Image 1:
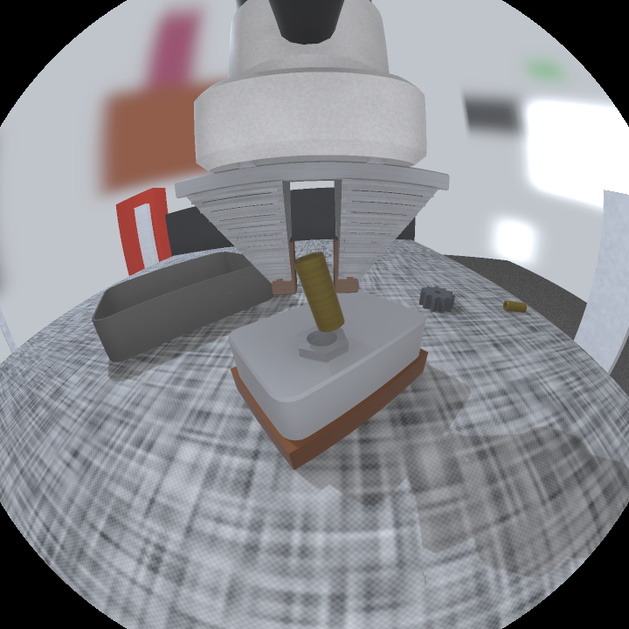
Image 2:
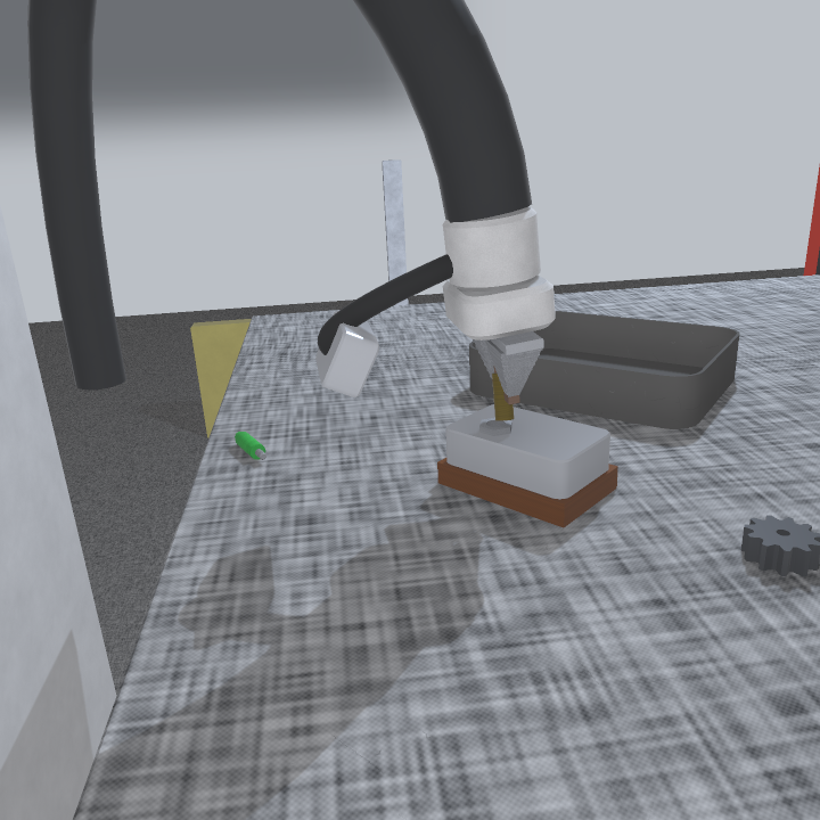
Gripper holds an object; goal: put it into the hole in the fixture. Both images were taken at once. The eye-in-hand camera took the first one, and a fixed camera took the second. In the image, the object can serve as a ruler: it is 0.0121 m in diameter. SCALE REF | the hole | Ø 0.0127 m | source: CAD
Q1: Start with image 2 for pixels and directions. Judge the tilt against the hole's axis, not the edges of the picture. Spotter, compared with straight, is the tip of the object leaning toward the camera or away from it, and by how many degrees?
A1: Toward the camera, 14.7°
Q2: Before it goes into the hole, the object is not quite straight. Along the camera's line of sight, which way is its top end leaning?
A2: Away from the camera
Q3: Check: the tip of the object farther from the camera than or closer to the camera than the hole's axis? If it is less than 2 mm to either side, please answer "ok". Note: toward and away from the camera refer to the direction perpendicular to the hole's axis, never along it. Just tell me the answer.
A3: closer
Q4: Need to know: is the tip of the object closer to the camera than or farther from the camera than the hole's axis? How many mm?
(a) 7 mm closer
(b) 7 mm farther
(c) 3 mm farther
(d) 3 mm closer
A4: d
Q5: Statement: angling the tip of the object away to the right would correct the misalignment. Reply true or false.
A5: false
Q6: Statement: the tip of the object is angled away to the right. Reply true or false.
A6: true
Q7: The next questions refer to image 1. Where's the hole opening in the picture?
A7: (321, 337)
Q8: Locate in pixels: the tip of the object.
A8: (331, 324)
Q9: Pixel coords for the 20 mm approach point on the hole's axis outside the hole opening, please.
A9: (319, 292)
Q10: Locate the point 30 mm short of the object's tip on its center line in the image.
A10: (308, 257)
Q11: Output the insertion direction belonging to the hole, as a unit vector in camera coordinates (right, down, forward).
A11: [0.06, 0.90, 0.44]
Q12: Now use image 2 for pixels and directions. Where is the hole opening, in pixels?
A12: (495, 423)
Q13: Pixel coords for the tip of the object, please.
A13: (504, 419)
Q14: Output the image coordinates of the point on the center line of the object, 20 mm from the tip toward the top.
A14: (502, 388)
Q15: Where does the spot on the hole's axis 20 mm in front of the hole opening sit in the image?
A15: (495, 394)
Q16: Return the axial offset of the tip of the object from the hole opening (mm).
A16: 4 mm
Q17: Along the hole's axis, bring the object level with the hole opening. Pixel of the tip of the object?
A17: (504, 425)
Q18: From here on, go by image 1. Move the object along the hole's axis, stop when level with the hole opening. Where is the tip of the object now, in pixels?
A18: (331, 331)
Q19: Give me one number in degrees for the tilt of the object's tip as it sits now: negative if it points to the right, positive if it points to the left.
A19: -15.2°
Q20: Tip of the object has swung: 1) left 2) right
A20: 2
